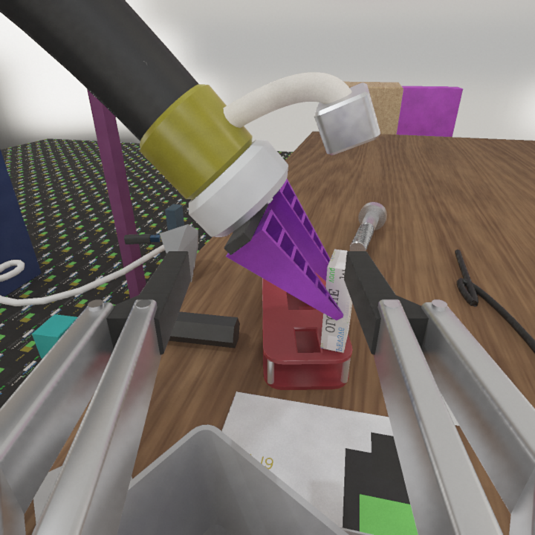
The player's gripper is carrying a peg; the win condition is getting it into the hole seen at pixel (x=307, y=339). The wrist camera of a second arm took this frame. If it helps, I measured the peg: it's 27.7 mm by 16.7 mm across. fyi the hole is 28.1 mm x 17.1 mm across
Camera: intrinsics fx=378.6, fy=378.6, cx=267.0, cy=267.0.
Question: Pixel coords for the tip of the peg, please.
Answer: [335, 338]

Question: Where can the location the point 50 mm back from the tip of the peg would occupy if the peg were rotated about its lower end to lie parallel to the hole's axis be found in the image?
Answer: [341, 281]

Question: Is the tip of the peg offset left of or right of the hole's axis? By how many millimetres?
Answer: Right, 20.6 mm

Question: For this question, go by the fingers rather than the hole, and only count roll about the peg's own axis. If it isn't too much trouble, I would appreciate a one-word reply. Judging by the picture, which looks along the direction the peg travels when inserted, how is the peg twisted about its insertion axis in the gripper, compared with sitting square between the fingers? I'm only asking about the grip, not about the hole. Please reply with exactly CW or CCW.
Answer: CW

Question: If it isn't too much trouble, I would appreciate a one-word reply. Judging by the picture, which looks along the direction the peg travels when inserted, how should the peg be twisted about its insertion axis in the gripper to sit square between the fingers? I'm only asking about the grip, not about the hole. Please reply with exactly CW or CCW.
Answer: CCW

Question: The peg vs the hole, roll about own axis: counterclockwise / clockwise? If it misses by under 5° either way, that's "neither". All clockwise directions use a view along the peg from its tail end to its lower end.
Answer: Clockwise

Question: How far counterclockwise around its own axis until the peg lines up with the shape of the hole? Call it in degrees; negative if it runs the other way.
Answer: 19.3

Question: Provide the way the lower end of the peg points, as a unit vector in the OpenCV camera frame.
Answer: [0.00, 0.88, 0.48]

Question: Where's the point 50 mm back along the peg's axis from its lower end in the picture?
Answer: [341, 281]

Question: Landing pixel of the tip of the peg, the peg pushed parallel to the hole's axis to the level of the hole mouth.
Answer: [334, 341]

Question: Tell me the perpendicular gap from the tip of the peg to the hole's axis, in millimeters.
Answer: 20.6 mm
